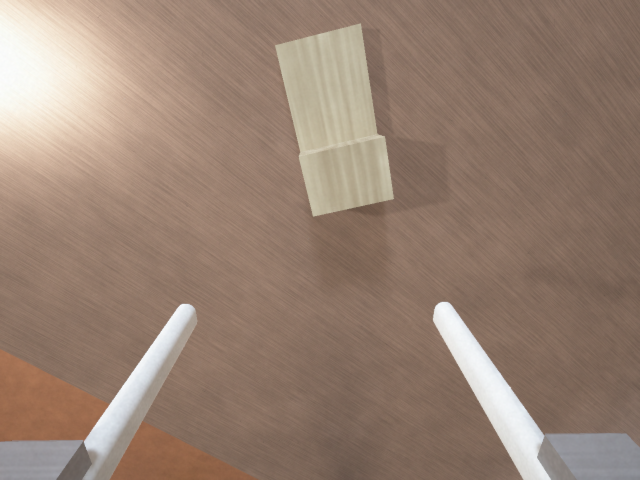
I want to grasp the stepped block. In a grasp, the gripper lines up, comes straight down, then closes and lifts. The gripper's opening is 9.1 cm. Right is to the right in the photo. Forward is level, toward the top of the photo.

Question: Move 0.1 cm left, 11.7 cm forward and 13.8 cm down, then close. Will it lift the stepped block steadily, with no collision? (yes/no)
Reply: no
